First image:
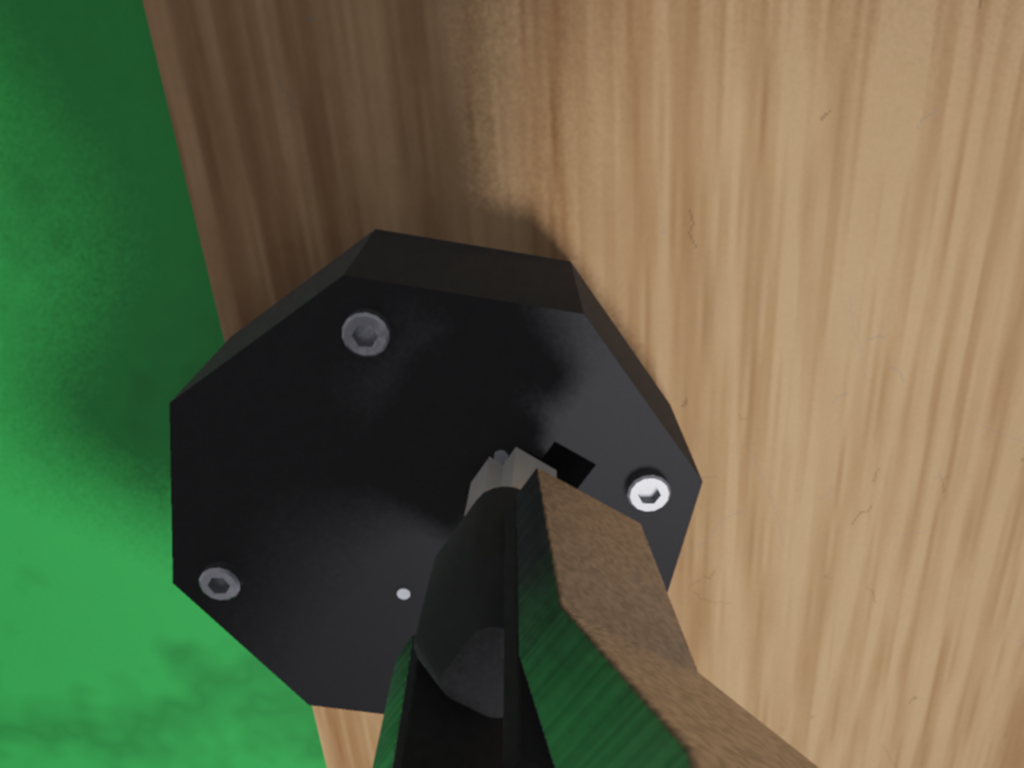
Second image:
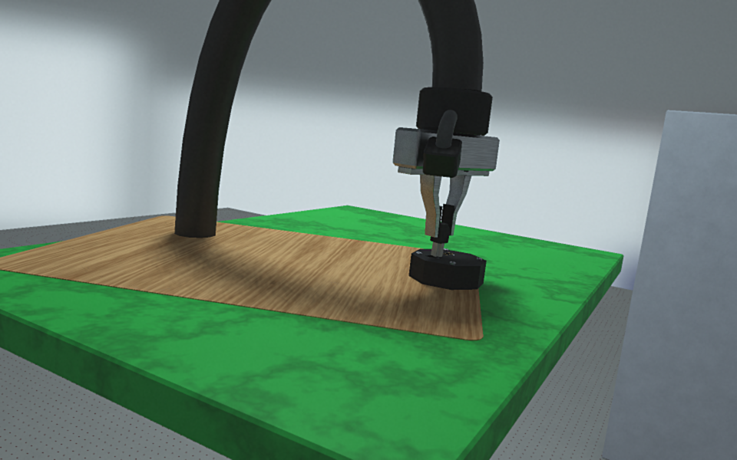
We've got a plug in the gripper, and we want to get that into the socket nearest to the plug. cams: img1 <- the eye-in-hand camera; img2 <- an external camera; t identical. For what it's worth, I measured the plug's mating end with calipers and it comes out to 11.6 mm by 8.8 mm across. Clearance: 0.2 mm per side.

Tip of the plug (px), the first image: (513, 488)
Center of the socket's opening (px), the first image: (552, 484)
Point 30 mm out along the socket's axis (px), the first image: (565, 635)
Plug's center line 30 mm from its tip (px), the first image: (498, 640)
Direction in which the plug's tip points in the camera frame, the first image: [0.05, -0.41, 0.91]
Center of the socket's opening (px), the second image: (431, 256)
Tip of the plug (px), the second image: (436, 255)
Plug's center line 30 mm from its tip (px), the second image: (441, 227)
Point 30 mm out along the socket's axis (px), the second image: (434, 228)
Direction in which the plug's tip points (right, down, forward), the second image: [-0.15, 0.97, 0.20]
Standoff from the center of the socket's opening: 1.4 mm
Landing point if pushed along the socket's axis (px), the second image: (436, 256)
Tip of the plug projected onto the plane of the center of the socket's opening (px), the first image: (513, 482)
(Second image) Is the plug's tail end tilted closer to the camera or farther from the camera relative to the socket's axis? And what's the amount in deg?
Closer, 1 degree
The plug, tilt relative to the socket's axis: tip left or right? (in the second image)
Left
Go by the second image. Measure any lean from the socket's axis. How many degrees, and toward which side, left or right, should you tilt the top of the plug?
3 degrees, left
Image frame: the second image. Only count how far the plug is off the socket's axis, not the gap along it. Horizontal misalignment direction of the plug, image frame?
right
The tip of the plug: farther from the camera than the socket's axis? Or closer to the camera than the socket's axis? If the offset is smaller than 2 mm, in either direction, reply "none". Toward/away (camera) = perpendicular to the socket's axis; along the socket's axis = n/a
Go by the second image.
none
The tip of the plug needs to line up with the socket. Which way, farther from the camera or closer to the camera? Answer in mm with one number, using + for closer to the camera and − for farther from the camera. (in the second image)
-0.7
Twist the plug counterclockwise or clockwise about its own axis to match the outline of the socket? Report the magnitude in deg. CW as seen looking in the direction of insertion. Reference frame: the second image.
0 degrees
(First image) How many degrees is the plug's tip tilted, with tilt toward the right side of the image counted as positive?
3°
